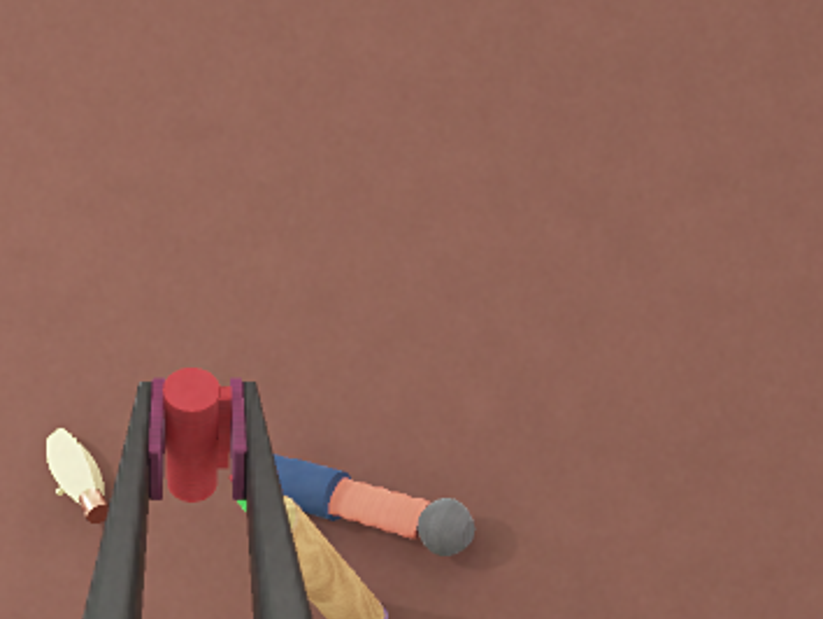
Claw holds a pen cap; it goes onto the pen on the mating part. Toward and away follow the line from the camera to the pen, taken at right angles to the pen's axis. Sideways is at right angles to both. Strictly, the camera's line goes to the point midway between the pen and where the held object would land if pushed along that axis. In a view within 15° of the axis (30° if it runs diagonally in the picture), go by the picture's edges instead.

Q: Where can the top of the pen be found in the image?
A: [233, 476]
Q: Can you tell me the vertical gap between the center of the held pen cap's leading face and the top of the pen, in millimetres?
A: 5
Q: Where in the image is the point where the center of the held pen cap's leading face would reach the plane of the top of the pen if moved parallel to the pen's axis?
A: [203, 493]
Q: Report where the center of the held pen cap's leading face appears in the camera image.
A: [192, 481]
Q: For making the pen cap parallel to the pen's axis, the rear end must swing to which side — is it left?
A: Yes
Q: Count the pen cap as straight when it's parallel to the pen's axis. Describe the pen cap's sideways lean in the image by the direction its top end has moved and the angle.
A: Right, 23°
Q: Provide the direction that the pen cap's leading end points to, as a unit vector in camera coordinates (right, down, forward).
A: [0.00, 0.66, 0.76]
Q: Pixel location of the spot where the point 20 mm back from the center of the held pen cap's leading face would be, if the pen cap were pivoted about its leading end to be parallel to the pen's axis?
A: [146, 433]
